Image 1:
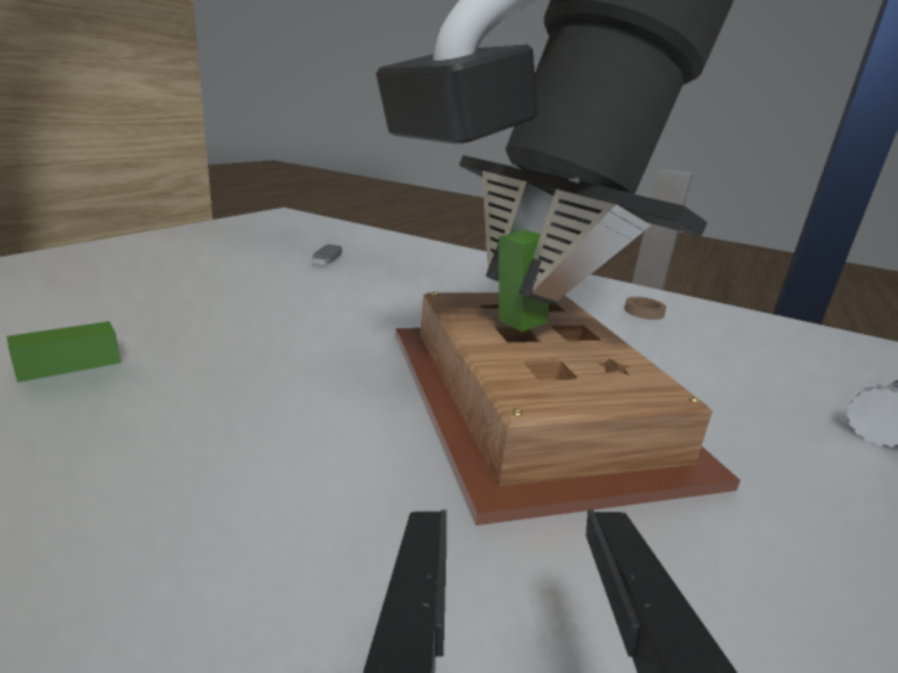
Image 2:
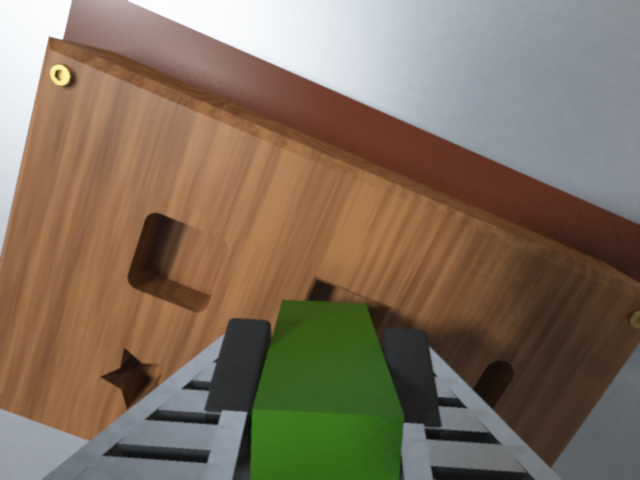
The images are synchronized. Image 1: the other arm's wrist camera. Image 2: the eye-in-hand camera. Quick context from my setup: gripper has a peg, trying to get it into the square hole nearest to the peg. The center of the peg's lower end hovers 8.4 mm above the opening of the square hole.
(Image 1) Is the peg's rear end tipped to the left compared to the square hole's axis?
yes

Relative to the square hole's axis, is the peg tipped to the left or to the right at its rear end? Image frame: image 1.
left

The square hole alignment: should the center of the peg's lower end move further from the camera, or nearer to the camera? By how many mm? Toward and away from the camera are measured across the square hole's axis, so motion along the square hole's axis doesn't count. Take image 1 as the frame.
further, 3 mm

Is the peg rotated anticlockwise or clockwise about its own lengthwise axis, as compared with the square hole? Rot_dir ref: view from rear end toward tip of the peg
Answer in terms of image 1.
anticlockwise

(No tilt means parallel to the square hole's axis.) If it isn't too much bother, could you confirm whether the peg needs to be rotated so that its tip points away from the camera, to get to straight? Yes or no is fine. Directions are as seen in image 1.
No

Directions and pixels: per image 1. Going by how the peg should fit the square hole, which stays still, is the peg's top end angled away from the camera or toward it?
The top end is angled 4 degrees toward the camera.
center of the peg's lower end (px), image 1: (523, 321)
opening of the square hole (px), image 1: (518, 334)
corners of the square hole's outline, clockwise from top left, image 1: (496, 328), (527, 327), (541, 341), (508, 342)
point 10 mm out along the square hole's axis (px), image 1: (521, 315)
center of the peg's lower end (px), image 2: (321, 341)
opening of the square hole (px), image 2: (337, 327)
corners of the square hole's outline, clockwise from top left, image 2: (316, 280), (389, 309), (357, 372), (287, 345)
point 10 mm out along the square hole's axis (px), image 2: (337, 351)
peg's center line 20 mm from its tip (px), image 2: (322, 390)
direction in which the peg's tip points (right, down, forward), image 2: [0.00, -0.16, 0.99]
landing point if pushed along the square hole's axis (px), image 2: (323, 321)
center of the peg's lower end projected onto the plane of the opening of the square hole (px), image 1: (520, 337)
